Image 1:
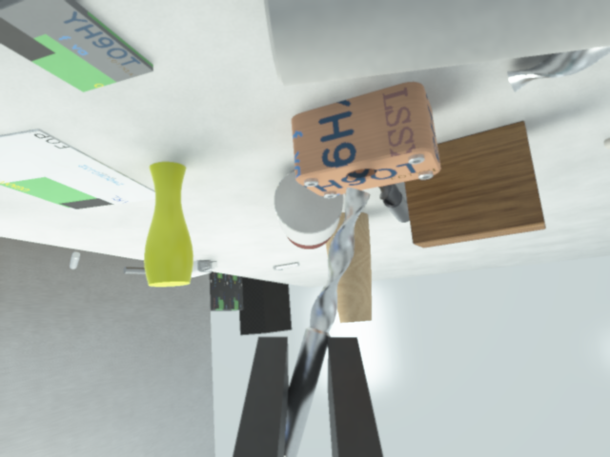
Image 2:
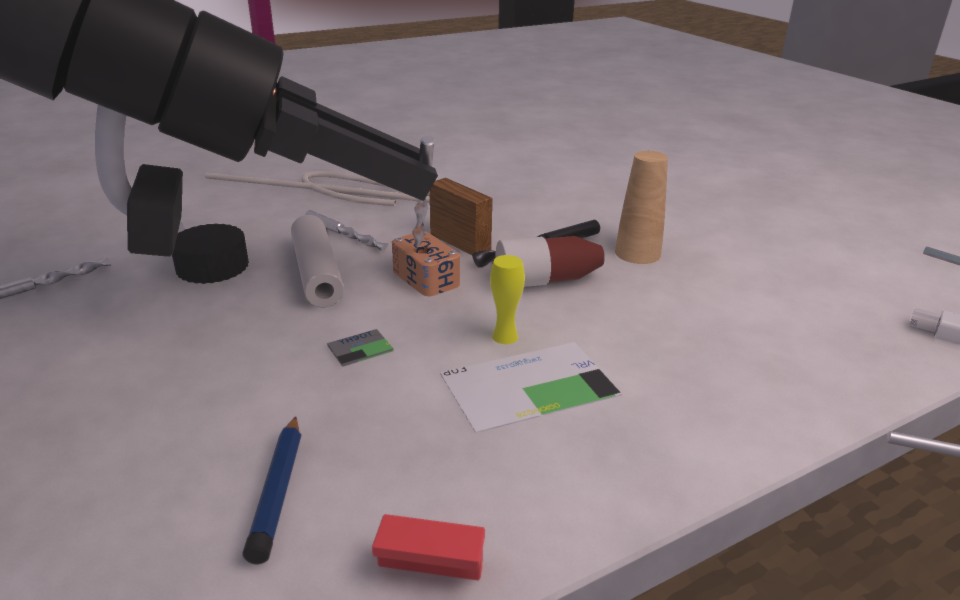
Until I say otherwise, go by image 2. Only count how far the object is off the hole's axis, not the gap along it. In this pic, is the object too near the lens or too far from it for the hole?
Too near
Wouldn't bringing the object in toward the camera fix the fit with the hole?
No
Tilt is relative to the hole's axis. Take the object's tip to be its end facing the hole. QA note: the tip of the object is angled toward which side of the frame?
Left
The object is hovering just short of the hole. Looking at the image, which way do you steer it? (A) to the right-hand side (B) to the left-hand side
A
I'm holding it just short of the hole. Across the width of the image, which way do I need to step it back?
To the right.
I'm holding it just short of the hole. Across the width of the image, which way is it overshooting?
To the left.
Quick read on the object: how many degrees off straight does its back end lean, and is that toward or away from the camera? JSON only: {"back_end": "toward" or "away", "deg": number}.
{"back_end": "toward", "deg": 21}
